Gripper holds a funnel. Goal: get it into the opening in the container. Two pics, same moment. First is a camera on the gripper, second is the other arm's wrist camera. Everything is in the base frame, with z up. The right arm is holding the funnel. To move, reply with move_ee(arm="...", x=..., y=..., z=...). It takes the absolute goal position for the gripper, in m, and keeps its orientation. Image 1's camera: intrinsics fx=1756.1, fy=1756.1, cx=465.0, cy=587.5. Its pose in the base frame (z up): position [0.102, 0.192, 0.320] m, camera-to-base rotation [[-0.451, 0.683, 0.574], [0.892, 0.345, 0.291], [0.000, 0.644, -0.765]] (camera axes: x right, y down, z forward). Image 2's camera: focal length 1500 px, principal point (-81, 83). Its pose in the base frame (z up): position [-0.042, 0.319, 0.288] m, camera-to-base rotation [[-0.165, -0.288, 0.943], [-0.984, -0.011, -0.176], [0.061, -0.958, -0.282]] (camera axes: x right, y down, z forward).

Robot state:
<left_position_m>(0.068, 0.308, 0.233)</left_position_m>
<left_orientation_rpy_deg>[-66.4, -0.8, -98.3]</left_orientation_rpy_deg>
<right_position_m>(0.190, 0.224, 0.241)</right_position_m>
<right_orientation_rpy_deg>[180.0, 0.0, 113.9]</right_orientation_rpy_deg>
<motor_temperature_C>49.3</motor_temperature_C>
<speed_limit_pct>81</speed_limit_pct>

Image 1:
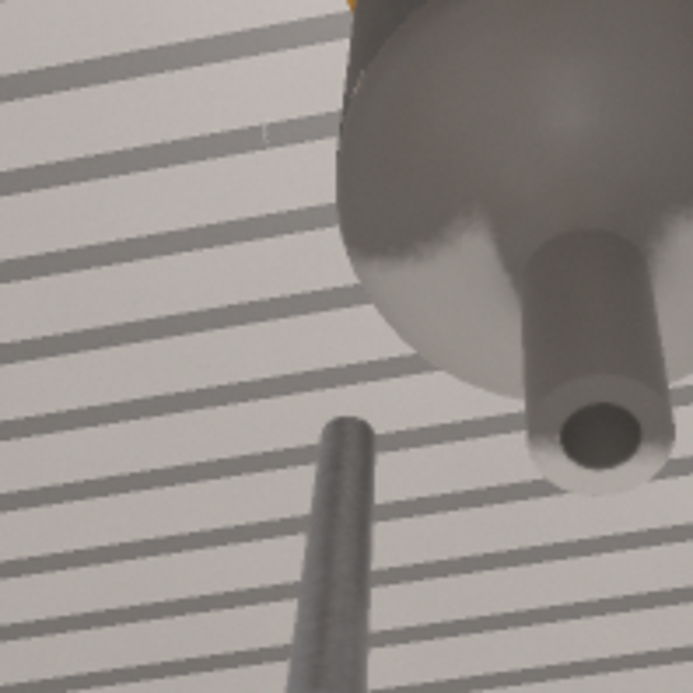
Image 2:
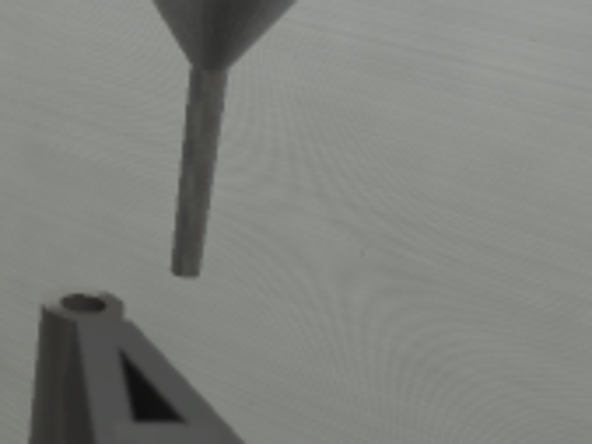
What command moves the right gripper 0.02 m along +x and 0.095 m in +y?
move_ee(arm="right", x=0.210, y=0.319, z=0.241)
